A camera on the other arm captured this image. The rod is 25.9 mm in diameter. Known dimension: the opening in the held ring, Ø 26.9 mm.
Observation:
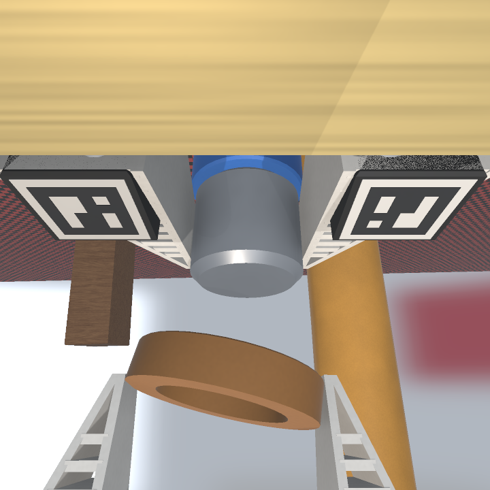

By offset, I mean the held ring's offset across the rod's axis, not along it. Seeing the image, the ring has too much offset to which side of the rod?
The left
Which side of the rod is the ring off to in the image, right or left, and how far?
Left, 3.3 mm
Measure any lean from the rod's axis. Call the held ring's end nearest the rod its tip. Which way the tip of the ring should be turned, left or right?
It should be turned to the left.
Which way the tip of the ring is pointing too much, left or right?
It points too much to the right.
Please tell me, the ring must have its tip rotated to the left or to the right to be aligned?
To the left.
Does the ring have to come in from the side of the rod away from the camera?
Yes
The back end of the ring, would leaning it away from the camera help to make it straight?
Yes
